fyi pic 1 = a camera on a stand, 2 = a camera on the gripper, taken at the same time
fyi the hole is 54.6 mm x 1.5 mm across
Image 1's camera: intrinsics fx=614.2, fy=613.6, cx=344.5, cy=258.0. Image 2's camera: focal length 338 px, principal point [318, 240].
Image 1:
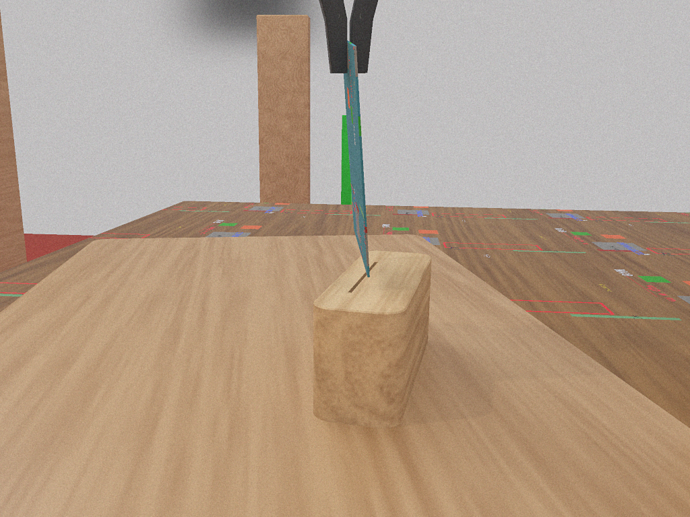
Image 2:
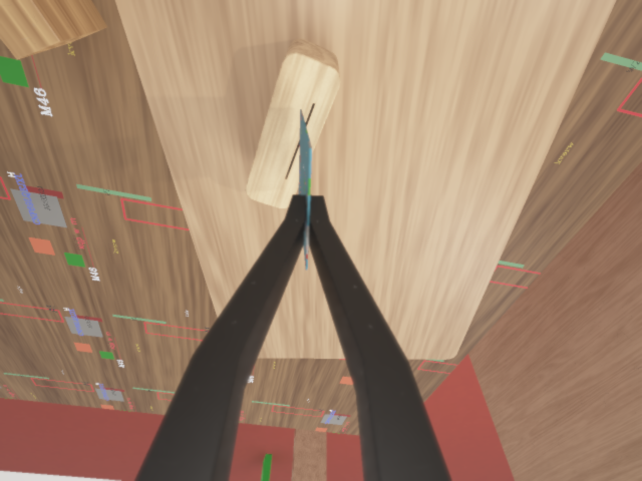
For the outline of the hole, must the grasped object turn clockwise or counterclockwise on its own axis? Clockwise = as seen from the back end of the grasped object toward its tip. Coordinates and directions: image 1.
Clockwise
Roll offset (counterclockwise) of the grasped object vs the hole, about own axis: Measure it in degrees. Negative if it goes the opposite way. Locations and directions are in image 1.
18
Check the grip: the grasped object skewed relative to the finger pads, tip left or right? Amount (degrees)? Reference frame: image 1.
Right, 4 degrees
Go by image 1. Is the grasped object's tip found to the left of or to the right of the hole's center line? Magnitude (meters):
Left, 0.0016 m
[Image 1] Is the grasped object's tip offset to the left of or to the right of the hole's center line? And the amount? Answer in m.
Left, 0.0016 m
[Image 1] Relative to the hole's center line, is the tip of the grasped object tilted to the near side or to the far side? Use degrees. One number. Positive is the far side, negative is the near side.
10
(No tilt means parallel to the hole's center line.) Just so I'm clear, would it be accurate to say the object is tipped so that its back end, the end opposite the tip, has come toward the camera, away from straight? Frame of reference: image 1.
Yes
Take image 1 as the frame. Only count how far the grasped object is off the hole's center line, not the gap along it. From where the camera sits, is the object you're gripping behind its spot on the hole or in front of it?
Behind
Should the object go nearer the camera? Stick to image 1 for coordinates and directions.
Yes
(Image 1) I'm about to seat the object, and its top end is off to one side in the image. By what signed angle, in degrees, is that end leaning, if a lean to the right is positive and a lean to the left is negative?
-4°
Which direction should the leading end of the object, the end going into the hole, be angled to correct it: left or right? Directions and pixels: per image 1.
left
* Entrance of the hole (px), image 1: [364, 275]
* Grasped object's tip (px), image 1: [361, 251]
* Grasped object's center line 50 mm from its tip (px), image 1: [353, 136]
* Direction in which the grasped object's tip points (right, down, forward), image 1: [0.07, 0.92, 0.39]
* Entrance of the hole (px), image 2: [298, 144]
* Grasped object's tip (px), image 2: [299, 154]
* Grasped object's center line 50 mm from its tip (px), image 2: [304, 183]
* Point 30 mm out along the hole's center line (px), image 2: [295, 165]
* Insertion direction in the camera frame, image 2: [0.02, -0.64, 0.77]
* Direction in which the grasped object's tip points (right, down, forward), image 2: [-0.09, -0.50, 0.86]
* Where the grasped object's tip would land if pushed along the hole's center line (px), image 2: [300, 148]
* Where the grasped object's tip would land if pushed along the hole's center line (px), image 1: [360, 274]
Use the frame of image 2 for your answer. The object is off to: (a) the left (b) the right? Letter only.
b
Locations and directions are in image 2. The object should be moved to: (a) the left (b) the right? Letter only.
a
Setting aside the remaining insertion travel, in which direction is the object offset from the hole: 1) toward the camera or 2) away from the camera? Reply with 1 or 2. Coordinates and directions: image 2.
2
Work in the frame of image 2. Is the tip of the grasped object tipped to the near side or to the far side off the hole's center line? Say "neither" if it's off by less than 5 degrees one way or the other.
Far side
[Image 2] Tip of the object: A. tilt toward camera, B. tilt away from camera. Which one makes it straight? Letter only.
A
